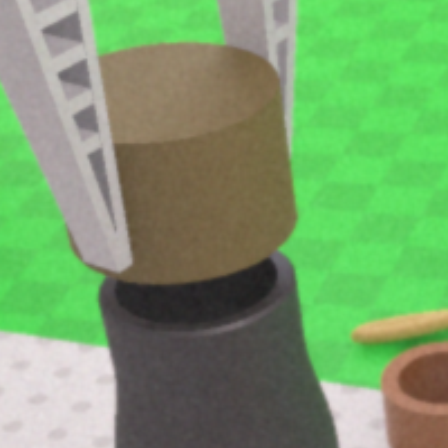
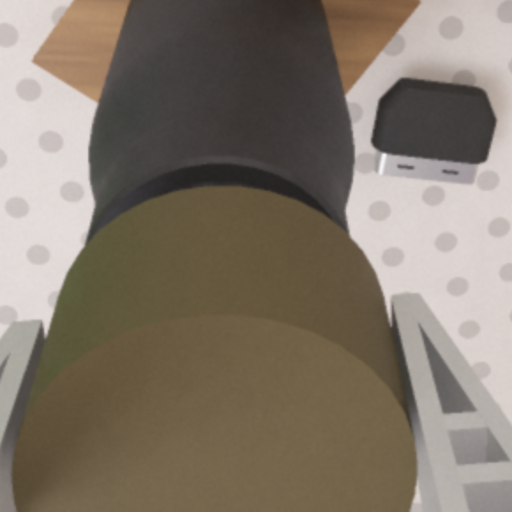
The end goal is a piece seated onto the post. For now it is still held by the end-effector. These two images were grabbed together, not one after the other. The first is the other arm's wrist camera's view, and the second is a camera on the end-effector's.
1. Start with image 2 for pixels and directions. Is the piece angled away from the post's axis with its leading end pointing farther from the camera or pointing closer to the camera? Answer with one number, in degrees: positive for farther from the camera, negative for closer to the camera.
0
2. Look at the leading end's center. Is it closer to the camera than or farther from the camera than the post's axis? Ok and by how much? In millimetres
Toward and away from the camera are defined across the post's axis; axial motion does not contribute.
Closer, 0.1 mm
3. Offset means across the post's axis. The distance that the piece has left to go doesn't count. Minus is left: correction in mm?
-0.6 mm
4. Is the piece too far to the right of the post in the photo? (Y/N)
Y
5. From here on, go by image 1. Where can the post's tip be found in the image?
[196, 281]
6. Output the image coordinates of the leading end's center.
[184, 227]
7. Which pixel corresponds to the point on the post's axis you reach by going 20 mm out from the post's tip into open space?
[178, 185]
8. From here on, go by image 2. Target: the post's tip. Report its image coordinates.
[219, 281]
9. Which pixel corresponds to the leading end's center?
[222, 330]
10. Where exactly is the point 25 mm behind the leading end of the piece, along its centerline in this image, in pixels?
[218, 471]
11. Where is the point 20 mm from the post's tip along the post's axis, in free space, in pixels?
[216, 372]
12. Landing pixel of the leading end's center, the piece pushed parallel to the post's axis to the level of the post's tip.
[224, 280]
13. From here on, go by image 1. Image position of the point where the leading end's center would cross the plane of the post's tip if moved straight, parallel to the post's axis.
[194, 282]
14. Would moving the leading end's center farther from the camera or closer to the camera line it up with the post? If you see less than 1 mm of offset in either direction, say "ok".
ok
